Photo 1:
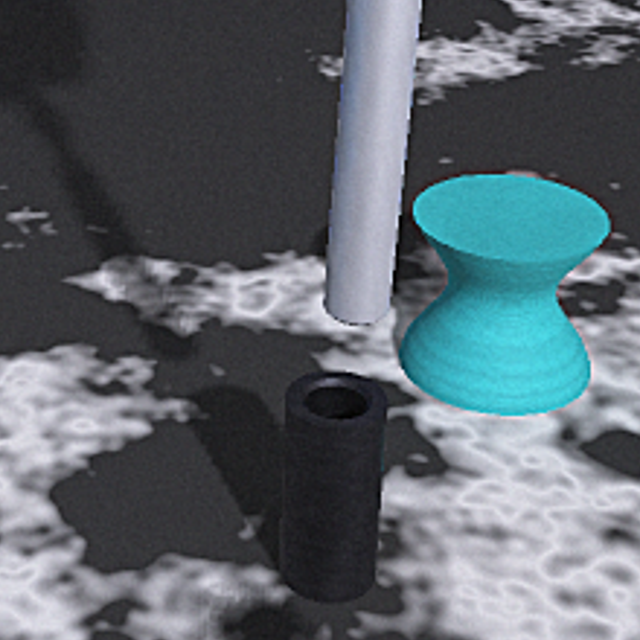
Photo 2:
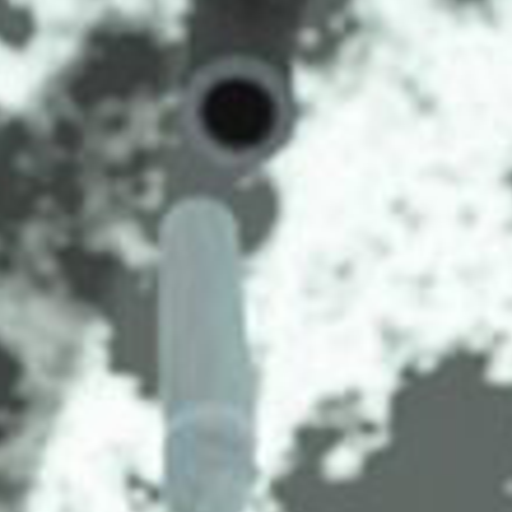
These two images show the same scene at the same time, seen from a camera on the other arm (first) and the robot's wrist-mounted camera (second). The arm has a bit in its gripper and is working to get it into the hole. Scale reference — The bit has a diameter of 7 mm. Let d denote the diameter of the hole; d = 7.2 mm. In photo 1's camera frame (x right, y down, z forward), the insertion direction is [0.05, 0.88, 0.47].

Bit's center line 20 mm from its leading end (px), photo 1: (371, 142)
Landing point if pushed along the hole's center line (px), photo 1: (348, 432)
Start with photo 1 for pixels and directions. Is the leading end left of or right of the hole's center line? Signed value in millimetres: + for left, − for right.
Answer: -1.6
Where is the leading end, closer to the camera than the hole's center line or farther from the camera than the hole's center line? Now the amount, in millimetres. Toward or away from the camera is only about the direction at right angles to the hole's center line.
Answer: 6.6 mm closer
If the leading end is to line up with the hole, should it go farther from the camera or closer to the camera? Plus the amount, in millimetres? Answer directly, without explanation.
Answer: 6.6 mm farther
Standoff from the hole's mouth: 16.0 mm
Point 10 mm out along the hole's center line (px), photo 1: (340, 326)
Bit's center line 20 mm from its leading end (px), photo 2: (204, 330)
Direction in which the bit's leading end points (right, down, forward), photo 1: [0.01, 0.89, 0.45]
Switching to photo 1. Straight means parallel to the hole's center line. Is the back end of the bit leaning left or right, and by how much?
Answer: Right, 2°
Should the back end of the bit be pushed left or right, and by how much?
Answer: Left, 2°
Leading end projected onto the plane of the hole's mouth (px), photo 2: (202, 166)
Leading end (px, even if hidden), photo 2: (198, 229)
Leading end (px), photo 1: (355, 312)
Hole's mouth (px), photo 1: (336, 398)
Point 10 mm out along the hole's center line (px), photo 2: (238, 148)
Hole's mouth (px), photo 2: (238, 113)
